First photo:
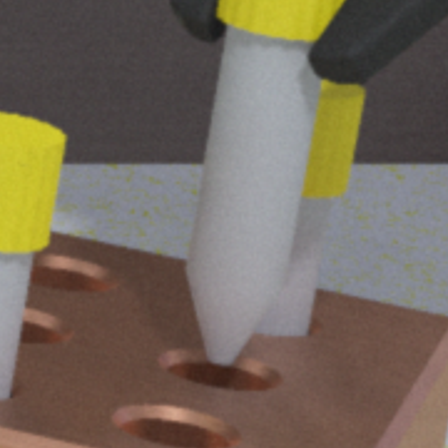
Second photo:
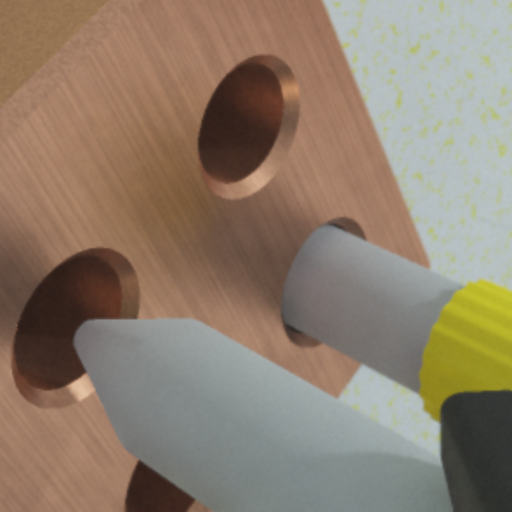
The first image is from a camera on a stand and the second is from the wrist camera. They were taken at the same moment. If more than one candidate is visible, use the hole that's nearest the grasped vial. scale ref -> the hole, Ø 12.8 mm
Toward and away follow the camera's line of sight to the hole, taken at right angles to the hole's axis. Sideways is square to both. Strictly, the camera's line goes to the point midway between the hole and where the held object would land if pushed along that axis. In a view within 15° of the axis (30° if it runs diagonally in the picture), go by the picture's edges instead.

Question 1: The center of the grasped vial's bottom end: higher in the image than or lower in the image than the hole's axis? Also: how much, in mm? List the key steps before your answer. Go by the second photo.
Leading end at (86, 335), hole at (78, 327)
Gap along the axis ≈ 1.1 mm
Pushed straight in, it lands at (78, 330)
Its miss has a component of 2.3 px toward the bottom of the picture
Scale that way ≈ 11.49 px/mm
Offset = 2.3 / 11.49 = 0.2 mm
=> Lower, 0.2 mm
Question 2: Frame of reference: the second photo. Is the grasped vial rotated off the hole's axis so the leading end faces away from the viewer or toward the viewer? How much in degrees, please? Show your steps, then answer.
If it were straight, the grasped vial would be seen about 49° from end-on
It's seen about 49° from end-on
Its back end leans 49 - 49 = 0°
=> 0 degrees
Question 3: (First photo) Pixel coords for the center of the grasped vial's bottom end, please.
(220, 360)
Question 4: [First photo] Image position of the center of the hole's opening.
(220, 369)
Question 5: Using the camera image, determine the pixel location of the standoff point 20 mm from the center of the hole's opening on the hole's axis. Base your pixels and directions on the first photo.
(249, 215)
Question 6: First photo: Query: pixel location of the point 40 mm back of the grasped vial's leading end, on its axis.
(275, 47)
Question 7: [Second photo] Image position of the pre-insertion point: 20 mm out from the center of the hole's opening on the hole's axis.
(233, 427)
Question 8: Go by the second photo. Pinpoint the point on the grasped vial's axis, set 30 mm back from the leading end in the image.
(341, 496)
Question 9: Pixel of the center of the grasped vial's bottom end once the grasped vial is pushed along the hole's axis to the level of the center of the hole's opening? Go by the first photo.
(218, 369)
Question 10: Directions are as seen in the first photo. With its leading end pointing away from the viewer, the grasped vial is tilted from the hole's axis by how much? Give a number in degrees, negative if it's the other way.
0
